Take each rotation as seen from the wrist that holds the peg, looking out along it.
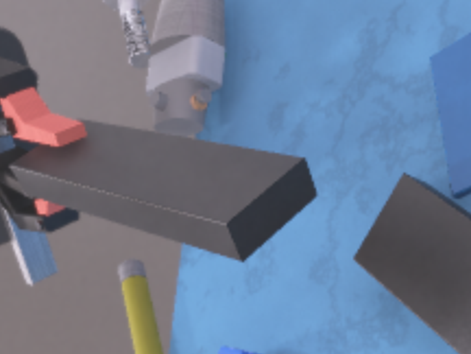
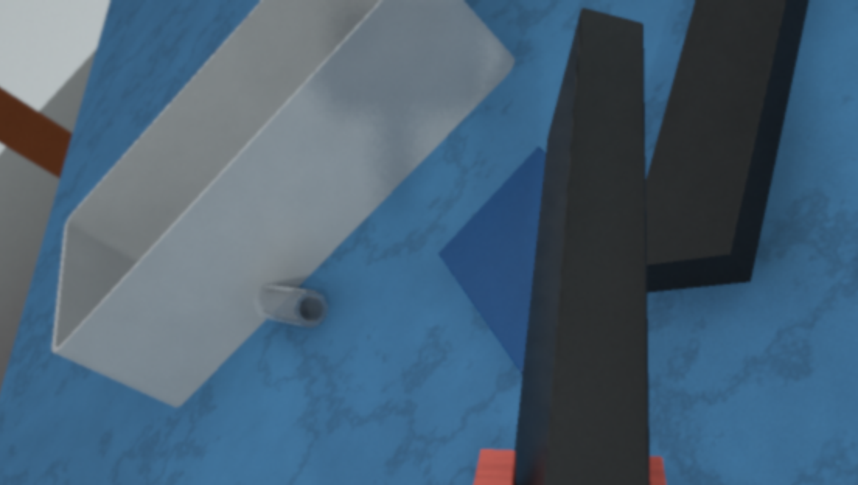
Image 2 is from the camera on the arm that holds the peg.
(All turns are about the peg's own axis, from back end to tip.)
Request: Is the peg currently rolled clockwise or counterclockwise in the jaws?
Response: clockwise
